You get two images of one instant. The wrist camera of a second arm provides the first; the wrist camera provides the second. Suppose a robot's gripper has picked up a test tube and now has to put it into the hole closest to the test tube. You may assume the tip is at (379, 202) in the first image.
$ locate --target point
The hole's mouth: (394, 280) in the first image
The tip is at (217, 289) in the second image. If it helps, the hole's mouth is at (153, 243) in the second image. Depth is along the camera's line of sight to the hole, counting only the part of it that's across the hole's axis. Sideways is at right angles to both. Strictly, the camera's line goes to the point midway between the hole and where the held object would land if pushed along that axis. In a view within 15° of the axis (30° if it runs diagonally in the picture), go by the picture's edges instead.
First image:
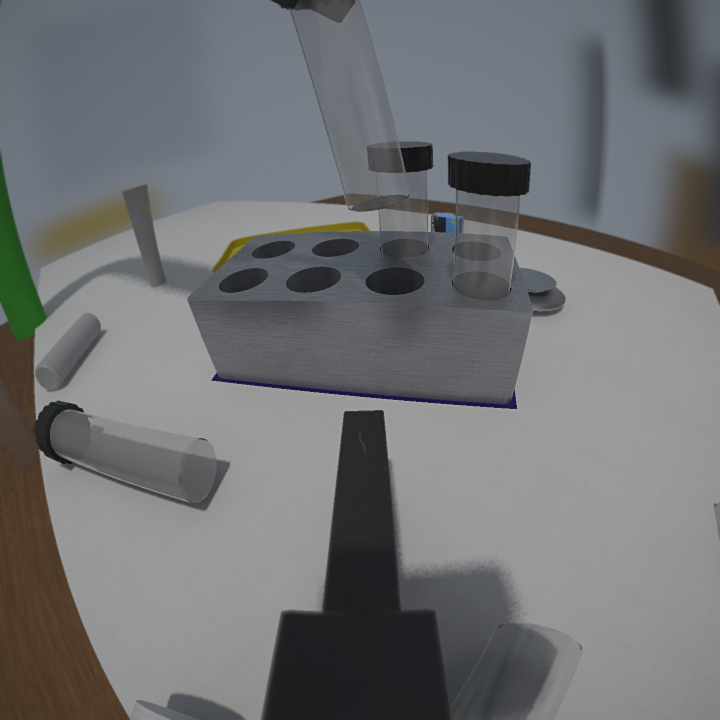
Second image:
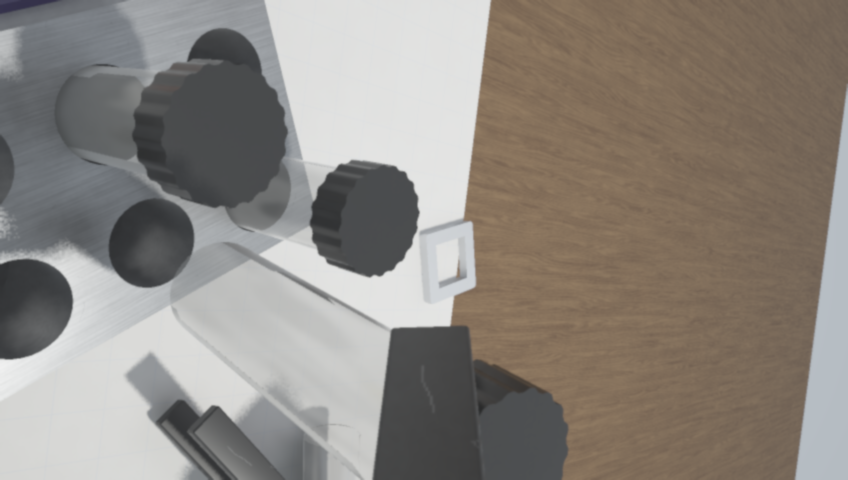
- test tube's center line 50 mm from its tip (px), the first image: (351, 95)
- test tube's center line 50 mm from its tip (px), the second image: (309, 352)
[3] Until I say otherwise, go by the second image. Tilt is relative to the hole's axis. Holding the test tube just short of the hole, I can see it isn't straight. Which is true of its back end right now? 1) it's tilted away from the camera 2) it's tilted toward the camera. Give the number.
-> 2
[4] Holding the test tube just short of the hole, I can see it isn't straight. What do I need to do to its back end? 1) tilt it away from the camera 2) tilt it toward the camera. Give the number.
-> 1
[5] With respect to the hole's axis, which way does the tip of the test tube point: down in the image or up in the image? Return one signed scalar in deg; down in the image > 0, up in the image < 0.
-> -6
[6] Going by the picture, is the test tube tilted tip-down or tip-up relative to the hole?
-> tip-up
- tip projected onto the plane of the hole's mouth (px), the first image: (384, 283)
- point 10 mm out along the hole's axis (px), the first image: (394, 262)
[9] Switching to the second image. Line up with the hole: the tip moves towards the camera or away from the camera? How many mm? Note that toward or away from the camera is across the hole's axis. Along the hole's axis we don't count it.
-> away, 1 mm
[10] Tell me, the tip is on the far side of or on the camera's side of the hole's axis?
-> camera's side
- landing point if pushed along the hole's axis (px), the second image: (144, 258)
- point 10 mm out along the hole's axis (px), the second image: (169, 249)
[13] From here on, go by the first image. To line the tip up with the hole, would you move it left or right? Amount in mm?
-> right, 5 mm
